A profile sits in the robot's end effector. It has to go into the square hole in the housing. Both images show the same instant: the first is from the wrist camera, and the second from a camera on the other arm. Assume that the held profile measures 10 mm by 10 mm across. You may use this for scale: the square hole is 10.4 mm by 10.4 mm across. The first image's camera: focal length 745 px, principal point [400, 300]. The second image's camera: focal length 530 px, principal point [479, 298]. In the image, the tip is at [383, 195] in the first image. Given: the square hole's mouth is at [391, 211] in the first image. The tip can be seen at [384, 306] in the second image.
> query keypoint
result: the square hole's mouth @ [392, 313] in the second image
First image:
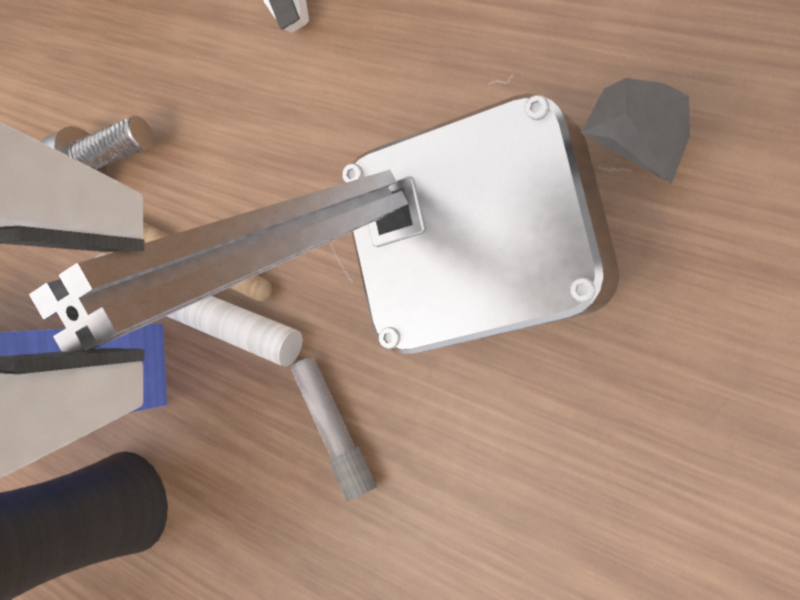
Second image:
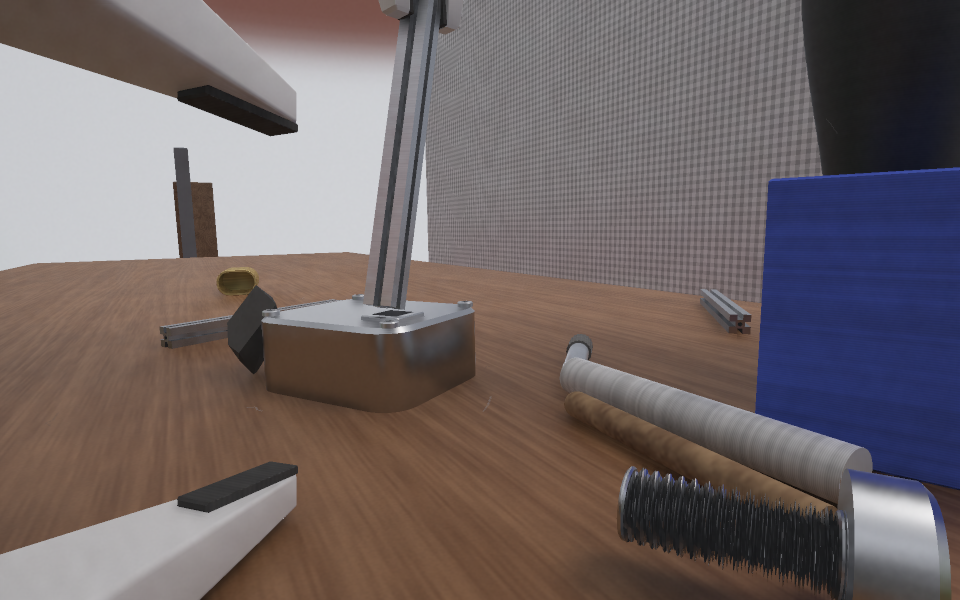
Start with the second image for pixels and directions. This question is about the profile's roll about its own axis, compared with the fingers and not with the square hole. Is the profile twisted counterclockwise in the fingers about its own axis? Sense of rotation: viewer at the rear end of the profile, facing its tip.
yes

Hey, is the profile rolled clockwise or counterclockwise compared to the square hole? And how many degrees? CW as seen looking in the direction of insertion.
counterclockwise, 10°

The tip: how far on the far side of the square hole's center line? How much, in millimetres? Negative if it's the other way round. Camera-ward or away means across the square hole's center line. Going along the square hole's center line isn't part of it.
-3.2

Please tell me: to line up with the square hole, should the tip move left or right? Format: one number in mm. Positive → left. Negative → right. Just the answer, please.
-2.8

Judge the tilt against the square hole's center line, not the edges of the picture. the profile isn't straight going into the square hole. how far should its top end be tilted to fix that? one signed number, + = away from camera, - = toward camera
-12°

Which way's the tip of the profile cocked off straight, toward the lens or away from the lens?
Toward

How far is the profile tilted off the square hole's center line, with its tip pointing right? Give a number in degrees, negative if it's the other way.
-9
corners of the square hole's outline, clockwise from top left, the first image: [370, 198], [404, 187], [413, 225], [378, 235]
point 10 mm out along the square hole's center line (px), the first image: [374, 207]
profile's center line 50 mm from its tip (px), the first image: [293, 229]
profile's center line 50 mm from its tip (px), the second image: [402, 160]
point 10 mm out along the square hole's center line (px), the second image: [391, 283]
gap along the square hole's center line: 2.7 mm
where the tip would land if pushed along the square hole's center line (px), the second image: [384, 315]
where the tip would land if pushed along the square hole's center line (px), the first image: [388, 196]

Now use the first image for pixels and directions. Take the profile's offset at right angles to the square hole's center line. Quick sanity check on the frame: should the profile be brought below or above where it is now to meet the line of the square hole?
Below

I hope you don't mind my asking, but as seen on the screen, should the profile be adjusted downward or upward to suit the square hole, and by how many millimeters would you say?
Downward, 3.8 mm
